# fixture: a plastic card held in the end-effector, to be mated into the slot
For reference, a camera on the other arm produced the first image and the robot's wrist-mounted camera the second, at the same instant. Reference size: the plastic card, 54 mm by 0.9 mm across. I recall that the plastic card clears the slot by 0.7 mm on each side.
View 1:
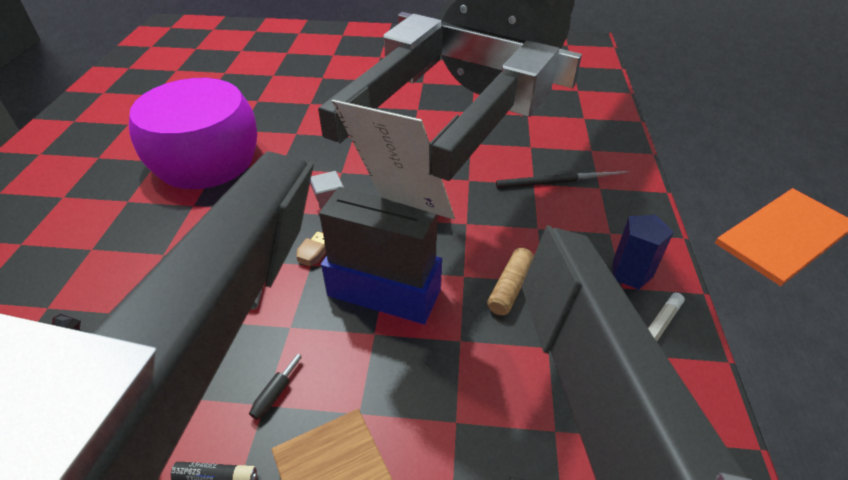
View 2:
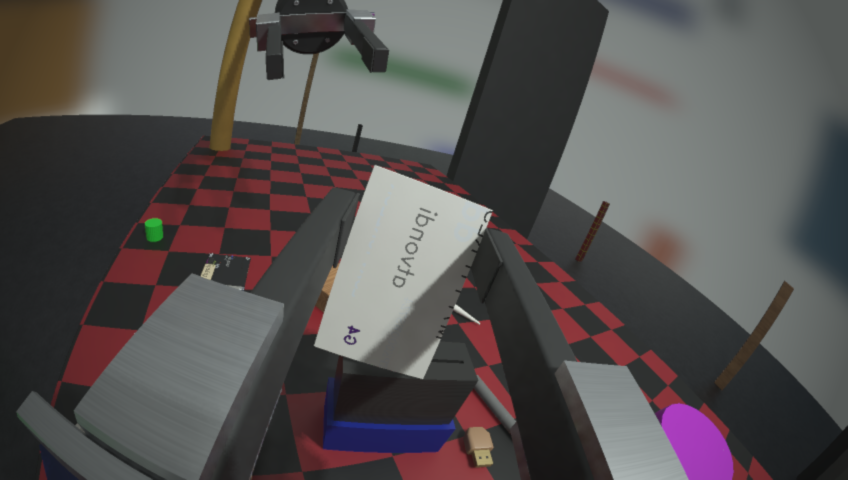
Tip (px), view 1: [417, 207]
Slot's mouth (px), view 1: [376, 209]
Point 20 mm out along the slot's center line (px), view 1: [374, 185]
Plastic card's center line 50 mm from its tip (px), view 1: [394, 156]
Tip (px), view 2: [369, 363]
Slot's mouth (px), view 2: [414, 359]
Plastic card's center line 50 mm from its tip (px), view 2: [405, 267]
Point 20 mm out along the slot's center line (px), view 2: [426, 332]
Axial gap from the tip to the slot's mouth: 2.7 mm
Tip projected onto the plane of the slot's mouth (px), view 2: [368, 367]
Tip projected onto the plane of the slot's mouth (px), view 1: [417, 210]

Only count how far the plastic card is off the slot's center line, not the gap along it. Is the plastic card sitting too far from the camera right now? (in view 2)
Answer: No

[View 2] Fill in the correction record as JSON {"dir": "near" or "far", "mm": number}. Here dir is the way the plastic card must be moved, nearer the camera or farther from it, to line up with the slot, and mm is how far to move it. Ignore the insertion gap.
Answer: {"dir": "far", "mm": 16.0}

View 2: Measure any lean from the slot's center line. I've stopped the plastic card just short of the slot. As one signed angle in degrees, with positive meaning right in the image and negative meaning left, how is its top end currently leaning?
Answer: 1.8°

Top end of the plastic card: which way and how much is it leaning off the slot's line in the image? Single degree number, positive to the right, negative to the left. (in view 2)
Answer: 1.8°

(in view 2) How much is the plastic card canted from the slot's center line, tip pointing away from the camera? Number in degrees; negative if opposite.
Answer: -19.3

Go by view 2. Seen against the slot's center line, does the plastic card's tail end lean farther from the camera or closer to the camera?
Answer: Farther

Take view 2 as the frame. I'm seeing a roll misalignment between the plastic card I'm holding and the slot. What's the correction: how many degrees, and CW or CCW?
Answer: 9.5° CCW

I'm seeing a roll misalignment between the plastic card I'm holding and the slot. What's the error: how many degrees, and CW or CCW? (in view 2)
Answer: 9.5° CW

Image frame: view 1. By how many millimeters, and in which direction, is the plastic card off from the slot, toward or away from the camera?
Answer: 2.4 mm toward the camera

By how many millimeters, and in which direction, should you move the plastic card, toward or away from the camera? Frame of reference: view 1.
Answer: 2.4 mm away from the camera

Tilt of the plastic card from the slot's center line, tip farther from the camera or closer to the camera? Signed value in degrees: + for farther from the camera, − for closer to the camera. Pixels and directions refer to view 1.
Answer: 12.9

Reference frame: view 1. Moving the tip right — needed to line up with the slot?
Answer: No

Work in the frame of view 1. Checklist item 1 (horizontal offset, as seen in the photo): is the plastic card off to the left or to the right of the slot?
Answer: Right
